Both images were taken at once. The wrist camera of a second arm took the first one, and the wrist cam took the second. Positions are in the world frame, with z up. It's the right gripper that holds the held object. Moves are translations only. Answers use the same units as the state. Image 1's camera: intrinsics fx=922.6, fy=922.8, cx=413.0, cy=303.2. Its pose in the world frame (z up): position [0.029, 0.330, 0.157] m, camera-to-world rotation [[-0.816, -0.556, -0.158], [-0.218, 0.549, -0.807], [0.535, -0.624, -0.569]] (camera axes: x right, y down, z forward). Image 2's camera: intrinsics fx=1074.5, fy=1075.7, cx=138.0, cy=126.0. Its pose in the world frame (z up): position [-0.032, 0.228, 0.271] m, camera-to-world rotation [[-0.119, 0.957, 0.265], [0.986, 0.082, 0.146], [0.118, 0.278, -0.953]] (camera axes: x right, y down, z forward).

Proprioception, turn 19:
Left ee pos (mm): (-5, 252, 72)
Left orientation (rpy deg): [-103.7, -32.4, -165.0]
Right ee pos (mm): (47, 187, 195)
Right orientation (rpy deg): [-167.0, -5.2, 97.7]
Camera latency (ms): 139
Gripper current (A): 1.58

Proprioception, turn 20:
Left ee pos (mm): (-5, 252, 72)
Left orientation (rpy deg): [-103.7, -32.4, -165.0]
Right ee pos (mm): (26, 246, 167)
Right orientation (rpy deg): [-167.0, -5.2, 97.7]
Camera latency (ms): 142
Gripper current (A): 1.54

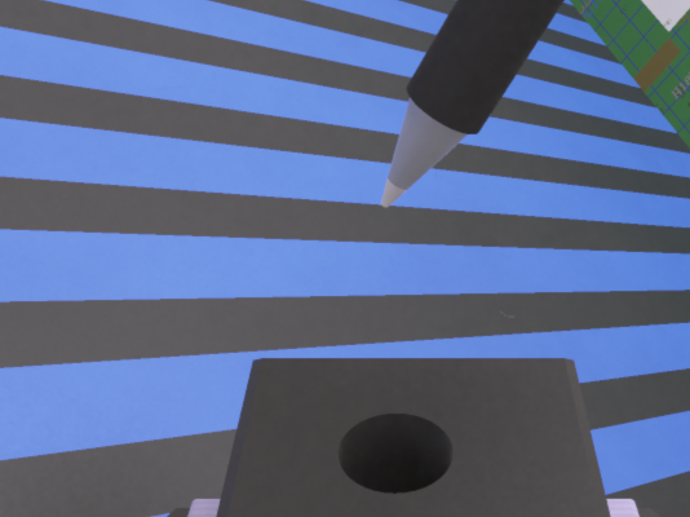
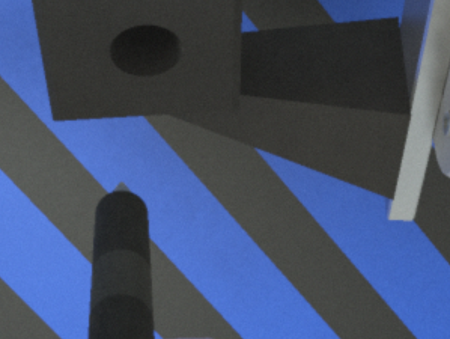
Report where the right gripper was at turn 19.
(47, 187, 195)

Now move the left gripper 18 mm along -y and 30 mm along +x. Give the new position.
(25, 234, 72)
